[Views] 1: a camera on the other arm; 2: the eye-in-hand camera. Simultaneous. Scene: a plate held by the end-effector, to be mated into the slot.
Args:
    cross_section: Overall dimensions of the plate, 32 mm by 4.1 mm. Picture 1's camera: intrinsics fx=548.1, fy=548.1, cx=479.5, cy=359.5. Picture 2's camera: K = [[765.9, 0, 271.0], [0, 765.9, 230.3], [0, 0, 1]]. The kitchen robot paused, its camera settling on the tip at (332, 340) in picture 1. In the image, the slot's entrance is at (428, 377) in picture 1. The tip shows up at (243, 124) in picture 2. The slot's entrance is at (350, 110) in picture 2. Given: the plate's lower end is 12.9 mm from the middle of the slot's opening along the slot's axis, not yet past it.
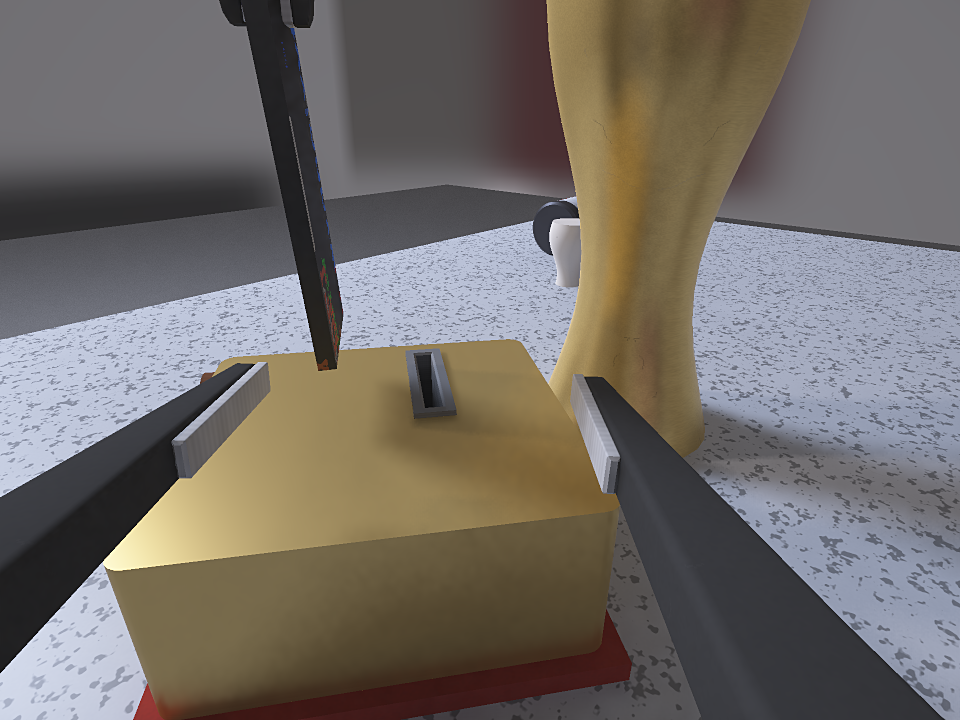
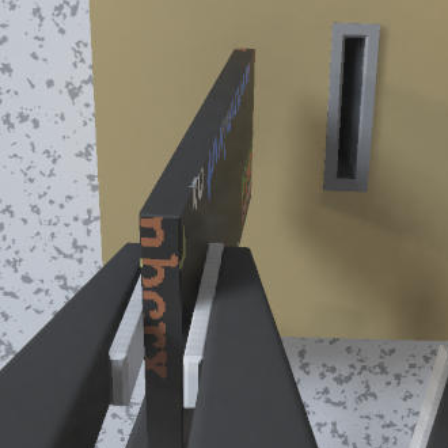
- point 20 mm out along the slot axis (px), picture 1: (425, 306)
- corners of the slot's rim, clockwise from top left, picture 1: (415, 353), (430, 352), (443, 405), (425, 406)
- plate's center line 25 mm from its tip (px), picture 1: (313, 242)
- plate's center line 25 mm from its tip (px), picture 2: (230, 162)
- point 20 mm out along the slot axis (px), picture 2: (359, 130)
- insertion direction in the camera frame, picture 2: [0.01, -0.35, 0.94]
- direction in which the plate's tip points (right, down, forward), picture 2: [0.06, -0.40, 0.91]
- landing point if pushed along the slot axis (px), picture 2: (245, 112)
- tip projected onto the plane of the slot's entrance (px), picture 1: (337, 385)

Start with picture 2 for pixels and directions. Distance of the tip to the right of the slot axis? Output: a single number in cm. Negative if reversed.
-2.4

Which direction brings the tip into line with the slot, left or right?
right

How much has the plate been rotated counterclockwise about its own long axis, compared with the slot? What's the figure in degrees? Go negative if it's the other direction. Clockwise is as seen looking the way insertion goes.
-0.5

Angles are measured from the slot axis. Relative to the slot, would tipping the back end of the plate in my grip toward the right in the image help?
Yes

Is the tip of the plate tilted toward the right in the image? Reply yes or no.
yes

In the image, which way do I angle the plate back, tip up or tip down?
Tip down

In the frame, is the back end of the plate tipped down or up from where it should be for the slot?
down
